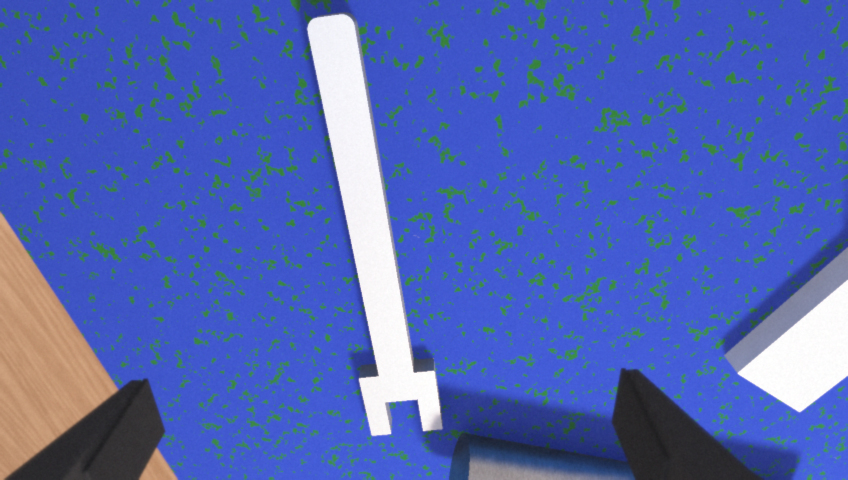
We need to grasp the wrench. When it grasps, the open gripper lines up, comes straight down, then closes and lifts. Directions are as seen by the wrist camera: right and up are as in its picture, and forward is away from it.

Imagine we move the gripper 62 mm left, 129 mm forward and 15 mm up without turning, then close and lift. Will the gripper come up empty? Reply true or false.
true
